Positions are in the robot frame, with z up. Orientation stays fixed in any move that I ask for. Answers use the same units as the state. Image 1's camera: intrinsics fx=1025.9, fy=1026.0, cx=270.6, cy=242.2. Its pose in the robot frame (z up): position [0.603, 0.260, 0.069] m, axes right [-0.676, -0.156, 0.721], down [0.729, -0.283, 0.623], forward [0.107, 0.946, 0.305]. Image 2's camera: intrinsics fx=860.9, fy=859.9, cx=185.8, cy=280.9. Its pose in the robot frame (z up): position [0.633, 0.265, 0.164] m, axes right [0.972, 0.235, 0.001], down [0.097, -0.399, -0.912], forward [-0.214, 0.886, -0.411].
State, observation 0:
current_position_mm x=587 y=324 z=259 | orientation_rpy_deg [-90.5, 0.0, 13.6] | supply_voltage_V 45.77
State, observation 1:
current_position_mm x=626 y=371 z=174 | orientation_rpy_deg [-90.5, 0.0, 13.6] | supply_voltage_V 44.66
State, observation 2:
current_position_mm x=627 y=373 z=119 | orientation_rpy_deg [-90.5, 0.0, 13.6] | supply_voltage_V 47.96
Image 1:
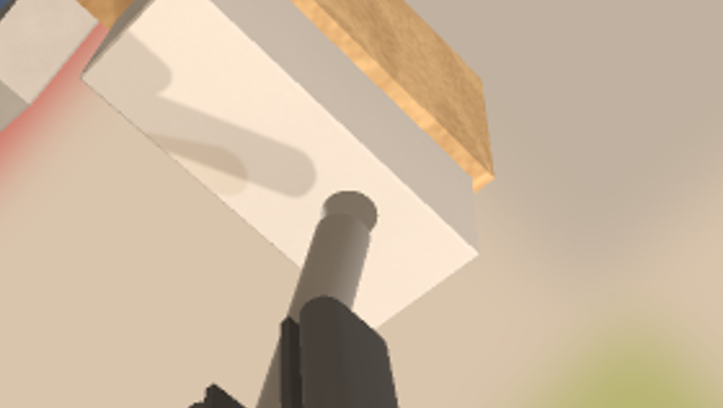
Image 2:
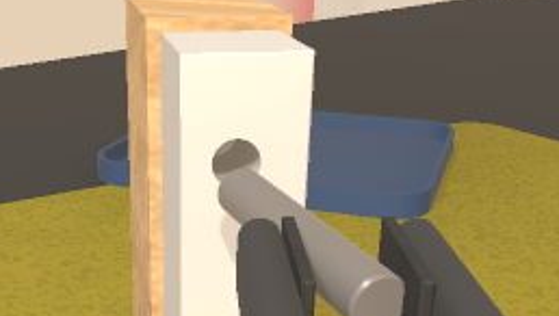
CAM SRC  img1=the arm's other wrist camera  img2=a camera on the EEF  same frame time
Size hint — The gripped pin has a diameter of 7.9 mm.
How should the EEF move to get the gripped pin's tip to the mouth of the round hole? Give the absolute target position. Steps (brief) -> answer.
Now at x=627 y=373 z=119
Move by x=-2 y=9 z=2
x: 627 - 2 = 625
y: 373 + 9 = 382
z: 119 + 2 = 121
Answer: x=625 y=382 z=121
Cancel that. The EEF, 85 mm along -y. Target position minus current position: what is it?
x=0 y=-85 z=0
